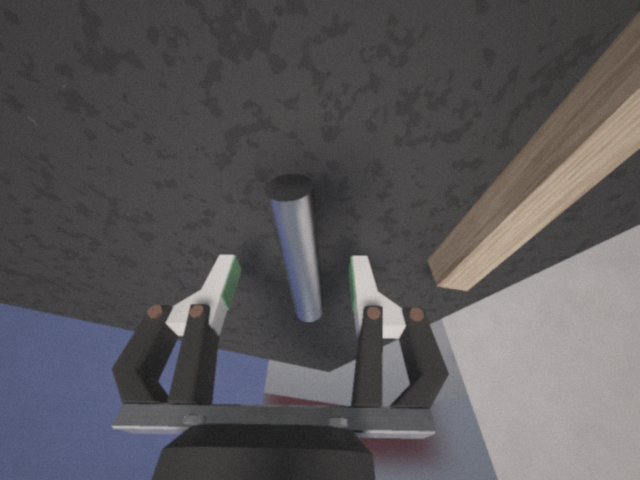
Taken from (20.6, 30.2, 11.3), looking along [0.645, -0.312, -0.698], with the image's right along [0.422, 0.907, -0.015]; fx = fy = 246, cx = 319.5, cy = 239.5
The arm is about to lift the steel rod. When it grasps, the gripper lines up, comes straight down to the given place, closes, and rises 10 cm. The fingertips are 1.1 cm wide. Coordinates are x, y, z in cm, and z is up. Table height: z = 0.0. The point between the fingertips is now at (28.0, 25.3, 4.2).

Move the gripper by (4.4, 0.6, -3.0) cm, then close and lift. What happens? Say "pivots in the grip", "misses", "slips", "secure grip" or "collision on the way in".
collision on the way in
